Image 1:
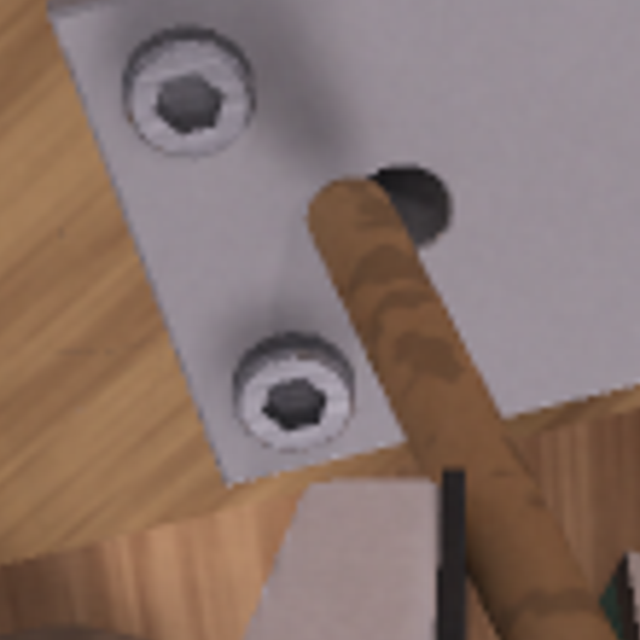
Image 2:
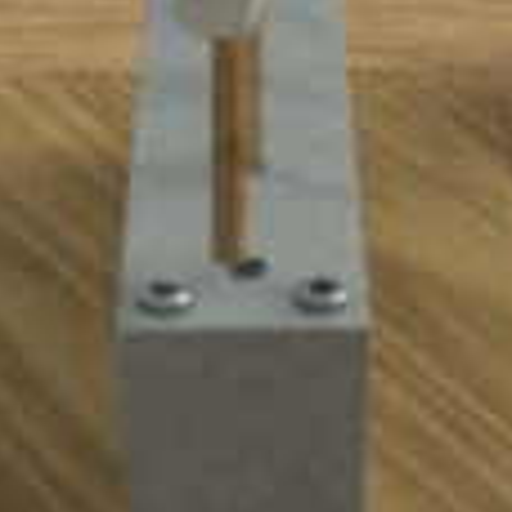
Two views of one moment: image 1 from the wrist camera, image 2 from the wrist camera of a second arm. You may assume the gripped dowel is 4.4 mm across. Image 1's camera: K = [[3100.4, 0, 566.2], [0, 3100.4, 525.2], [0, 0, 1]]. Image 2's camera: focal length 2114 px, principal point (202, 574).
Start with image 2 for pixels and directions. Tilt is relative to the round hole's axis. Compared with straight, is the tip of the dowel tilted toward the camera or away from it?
The tip is tilted 11° toward the camera.

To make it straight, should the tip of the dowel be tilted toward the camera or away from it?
The tip should be tilted 11° away from the camera.

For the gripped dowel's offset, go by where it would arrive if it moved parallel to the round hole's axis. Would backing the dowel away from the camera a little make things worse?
No

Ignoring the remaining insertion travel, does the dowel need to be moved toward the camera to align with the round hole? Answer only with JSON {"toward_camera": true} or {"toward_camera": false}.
{"toward_camera": false}

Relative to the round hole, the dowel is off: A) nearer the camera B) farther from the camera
A

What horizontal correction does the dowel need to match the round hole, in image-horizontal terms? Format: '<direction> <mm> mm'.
right 2.0 mm
